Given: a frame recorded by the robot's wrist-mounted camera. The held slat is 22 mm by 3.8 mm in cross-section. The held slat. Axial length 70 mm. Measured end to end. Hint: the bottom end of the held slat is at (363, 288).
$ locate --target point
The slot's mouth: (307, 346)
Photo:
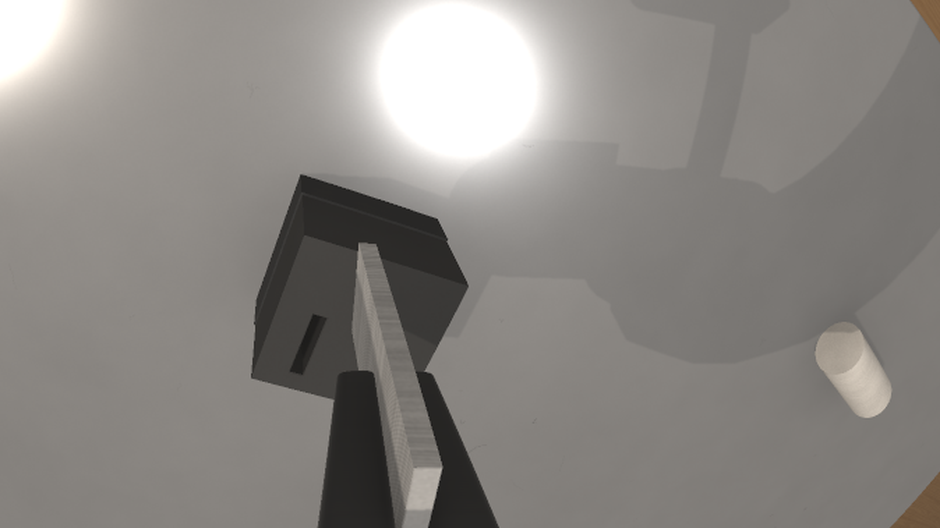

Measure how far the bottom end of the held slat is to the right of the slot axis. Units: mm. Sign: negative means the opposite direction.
16.0

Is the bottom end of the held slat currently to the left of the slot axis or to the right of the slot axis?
Right

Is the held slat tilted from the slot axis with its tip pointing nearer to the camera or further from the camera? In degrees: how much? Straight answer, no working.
Further, 1.4°

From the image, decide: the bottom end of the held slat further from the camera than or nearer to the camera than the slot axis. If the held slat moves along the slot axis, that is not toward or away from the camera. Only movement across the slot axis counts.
Nearer

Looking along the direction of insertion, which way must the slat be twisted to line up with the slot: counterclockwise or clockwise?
clockwise

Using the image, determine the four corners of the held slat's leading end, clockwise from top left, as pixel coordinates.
(358, 242), (375, 243), (367, 329), (351, 329)

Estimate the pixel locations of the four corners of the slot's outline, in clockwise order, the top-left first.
(313, 314), (327, 318), (302, 375), (289, 372)

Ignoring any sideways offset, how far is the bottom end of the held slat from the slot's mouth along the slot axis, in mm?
39.7 mm

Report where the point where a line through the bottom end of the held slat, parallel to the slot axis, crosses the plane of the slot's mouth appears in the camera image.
(349, 218)
